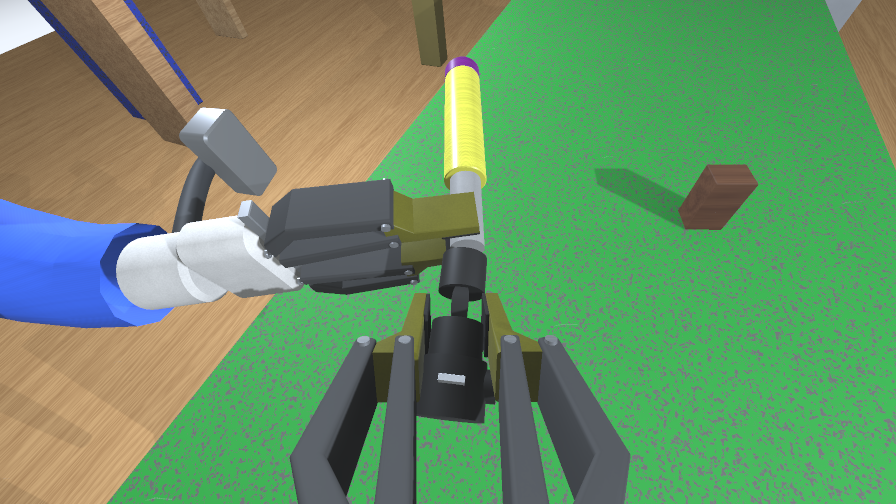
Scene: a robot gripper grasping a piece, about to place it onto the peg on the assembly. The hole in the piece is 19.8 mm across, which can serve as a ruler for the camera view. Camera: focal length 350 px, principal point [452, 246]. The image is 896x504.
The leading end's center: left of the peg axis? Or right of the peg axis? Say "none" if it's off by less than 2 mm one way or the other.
none

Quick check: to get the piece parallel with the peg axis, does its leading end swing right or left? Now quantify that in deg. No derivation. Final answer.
left, 6.6°

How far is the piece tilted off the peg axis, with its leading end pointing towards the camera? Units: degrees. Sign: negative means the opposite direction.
+1.6

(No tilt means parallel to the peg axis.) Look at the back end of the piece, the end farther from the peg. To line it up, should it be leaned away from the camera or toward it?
Toward it

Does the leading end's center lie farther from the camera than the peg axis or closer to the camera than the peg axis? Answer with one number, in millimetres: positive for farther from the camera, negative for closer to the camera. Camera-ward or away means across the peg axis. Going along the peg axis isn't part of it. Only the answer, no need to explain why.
-2.2

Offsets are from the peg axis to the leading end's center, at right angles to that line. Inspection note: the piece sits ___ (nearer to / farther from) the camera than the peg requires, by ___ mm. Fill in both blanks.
Nearer to, 2.2 mm
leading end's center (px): [465, 257]
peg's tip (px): [467, 248]
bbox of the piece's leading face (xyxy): [443, 246, 487, 267]
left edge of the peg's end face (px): [449, 249]
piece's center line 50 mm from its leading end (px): [455, 354]
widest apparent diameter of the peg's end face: 35 px
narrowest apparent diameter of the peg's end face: 18 px
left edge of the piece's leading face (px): [443, 255]
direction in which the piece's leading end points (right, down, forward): [0.11, -0.87, 0.48]
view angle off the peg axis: 59.6°
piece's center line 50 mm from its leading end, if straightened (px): [467, 354]
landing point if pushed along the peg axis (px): [464, 246]
